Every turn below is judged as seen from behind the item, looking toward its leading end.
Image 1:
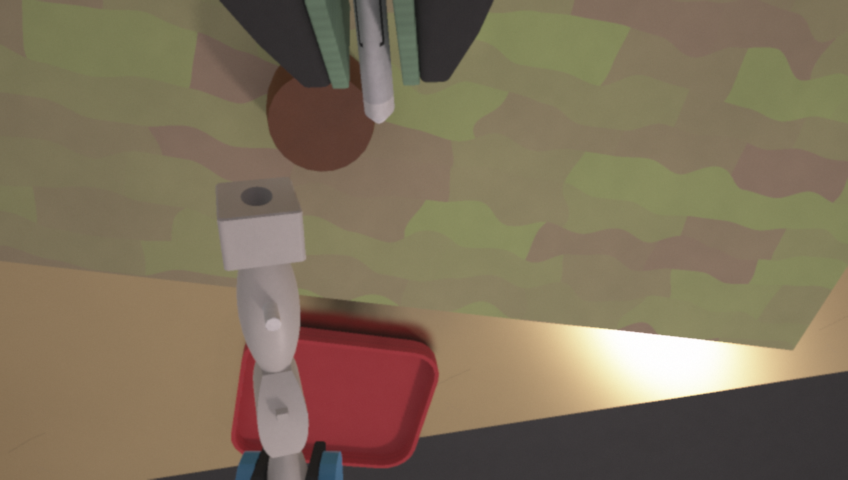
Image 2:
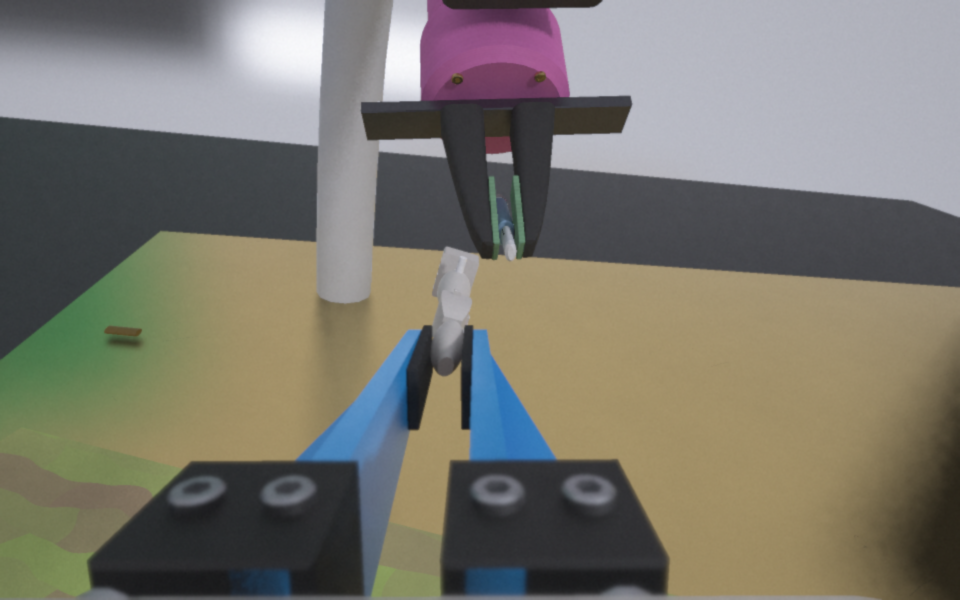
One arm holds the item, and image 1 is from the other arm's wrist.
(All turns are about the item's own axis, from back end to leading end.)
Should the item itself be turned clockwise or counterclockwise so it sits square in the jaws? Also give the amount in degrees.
Counterclockwise, 17°

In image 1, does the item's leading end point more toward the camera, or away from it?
Toward
